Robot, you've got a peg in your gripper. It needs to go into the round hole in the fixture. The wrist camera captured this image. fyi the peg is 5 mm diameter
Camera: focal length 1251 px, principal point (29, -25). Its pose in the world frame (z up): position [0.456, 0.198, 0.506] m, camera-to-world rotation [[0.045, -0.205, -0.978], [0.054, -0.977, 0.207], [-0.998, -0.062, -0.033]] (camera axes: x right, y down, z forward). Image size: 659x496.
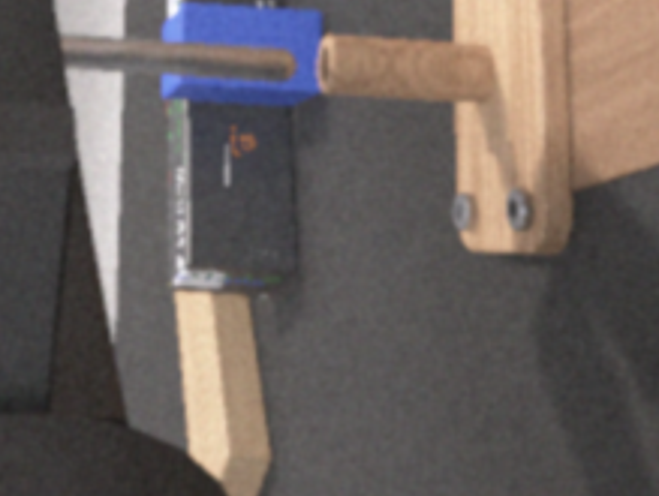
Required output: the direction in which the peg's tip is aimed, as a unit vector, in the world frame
[0.00, 0.00, -1.00]
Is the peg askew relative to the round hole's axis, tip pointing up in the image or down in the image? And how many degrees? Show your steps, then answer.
Tip at (296, 66)
30 mm back along its center line: (89, 52)
If it were straight, that would be at (89, 53)
The difference has a component of 0.9 px up in the image
At about 6.98 px/mm, that's 0.9 / 6.98 = 0.1 mm
Its back end leans asin(0.1 / 30) = 0° that way
=> 0°
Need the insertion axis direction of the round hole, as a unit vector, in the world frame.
[0.00, 0.00, -1.00]
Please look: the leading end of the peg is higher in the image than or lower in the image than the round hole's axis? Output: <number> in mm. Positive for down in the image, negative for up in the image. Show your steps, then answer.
Tip at (296, 66), round hole at (324, 64)
Gap along the axis ≈ 4.3 mm
Pushed straight in, it lands at (325, 68)
Its miss has a component of 3.7 px down in the image
Scale that way ≈ 6.93 px/mm
Offset = 3.7 / 6.93 = 0.5 mm
=> 0.5
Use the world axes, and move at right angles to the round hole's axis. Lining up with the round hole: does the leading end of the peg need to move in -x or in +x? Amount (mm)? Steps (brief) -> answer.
Move down in the image ≈ -0.5 mm, along [-0.15, -0.99, 0.00]
Move away from the camera ≈ 0.7 mm, along [-0.99, 0.15, 0.00]
x: -0.5 × -0.15 + 0.7 × -0.99 = -0.6 mm
=> -x, 0.6 mm
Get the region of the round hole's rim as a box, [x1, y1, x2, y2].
[319, 45, 330, 83]
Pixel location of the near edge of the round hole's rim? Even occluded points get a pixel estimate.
(330, 64)
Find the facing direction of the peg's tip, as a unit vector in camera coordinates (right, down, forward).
[1.00, 0.07, 0.03]
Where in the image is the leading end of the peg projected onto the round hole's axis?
(295, 62)
